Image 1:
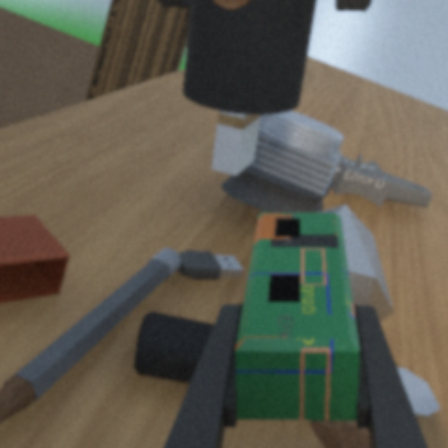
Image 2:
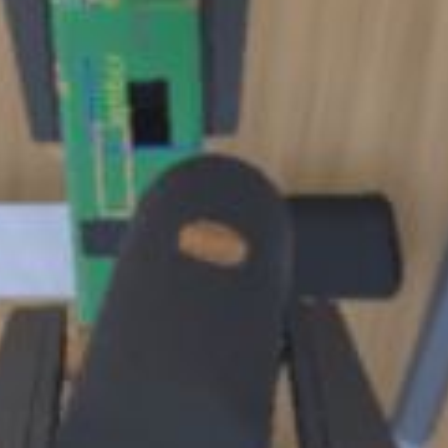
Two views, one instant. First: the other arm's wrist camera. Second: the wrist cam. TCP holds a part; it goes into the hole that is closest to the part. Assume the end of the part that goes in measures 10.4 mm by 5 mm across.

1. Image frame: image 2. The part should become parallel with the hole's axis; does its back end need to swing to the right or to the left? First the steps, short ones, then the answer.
Tip at (219, 192)
50 mm back along its center line: (167, 427)
If it were straight, that would be at (240, 431)
The difference has a component of 72.1 px to the left
At about 9.69 px/mm, that's 72.1 / 9.69 = 7.4 mm
Its back end leans asin(7.4 / 50) = 9° that way, so its tip points to the right
Final answer: right

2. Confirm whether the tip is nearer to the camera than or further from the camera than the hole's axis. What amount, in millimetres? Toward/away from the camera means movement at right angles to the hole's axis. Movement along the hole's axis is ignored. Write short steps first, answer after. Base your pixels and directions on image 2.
Image 2: tip at (219, 192), hole at (149, 113)
Image 1: tip at (233, 165), hole at (284, 287)
Let g be the gap along the axis, d the offset away from image 2's camera, and s the offset to the right in image 2
s ≈ 10.2 mm
In image 2 it looks 10.7 mm out along the axis: 0.43 g + 0.9 d - 0.05 s = 10.7
In image 1 it looks 23.7 mm out along the axis: 0.86 g + 0.5 d + 0.02 s = 23.7
Solving: g = 27.8 mm, d = -0.8 mm
Final answer: nearer, 0.8 mm

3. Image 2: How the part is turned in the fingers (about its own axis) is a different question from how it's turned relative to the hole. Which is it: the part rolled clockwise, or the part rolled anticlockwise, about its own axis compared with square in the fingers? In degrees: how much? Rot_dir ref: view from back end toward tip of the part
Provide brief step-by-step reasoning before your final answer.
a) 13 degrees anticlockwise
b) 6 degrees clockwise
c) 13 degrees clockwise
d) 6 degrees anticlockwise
Across its tip, its midline runs from (203, 188) to (236, 196)
Square in the fingers, that would run from (203, 191) to (236, 193)
So it's rolled about 13° clockwise
Final answer: c

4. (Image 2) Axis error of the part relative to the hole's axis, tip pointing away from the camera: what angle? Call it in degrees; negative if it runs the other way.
0

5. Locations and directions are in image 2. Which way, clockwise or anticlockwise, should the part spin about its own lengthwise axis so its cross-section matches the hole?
anticlockwise

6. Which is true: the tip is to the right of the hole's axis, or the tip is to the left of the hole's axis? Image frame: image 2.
right

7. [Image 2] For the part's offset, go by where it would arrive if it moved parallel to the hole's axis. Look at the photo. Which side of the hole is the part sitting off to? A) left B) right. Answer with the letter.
B
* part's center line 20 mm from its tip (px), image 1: (246, 66)
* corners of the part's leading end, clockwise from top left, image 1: (212, 170), (231, 156), (252, 161), (235, 175)
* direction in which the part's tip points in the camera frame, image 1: [-0.17, 0.93, 0.34]
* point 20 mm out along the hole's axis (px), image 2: (147, 173)
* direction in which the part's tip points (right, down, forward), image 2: [0.14, -0.35, 0.93]
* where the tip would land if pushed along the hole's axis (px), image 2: (212, 107)
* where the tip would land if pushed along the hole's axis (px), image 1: (236, 288)
